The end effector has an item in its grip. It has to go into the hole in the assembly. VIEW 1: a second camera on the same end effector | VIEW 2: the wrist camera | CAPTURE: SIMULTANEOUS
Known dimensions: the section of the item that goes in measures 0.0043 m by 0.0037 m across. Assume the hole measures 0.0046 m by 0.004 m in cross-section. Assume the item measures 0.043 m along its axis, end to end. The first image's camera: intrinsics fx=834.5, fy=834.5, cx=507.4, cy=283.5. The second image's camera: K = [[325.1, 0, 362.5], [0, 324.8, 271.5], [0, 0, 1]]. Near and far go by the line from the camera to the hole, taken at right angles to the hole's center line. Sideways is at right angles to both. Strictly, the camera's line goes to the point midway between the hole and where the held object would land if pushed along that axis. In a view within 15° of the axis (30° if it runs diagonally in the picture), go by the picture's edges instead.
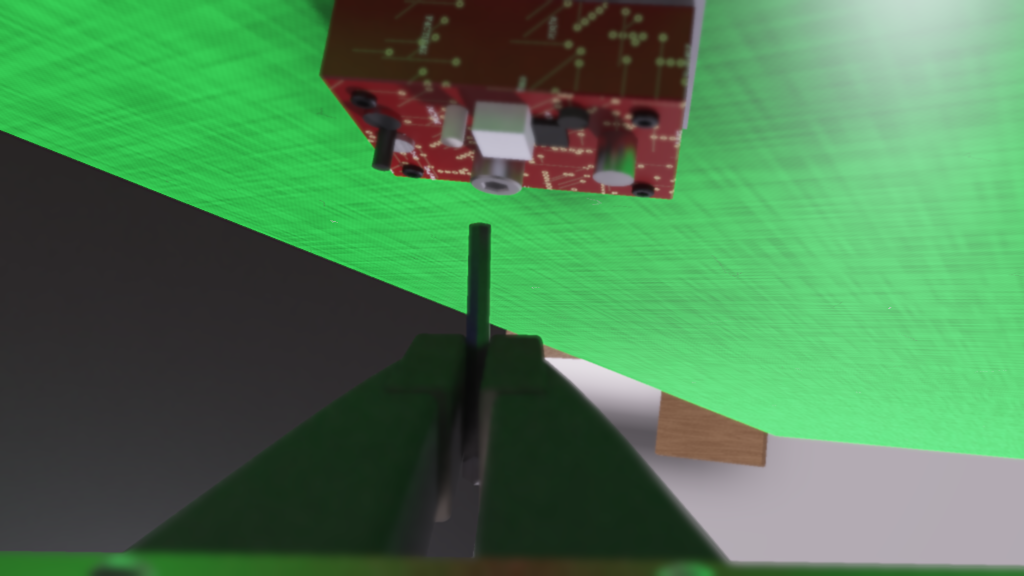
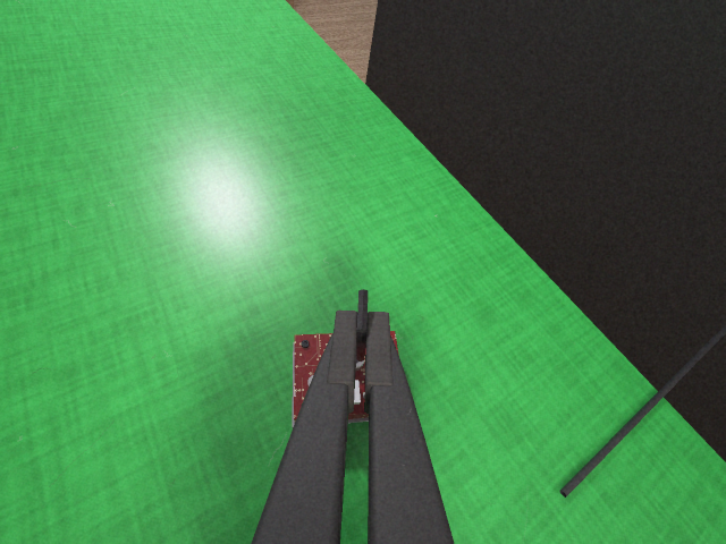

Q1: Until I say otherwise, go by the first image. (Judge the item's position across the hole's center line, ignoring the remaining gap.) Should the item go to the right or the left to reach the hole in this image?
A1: The right
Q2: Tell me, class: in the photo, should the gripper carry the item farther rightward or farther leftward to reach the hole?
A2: It should carry it farther rightward.
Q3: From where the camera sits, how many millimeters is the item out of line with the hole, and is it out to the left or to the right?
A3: 1.5 mm, to the left
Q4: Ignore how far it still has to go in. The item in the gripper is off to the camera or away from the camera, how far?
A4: To the camera, 1.7 mm.
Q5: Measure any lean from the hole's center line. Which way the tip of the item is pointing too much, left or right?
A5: It points too much to the left.
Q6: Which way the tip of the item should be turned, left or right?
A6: It should be turned to the right.
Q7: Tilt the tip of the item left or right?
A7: Right
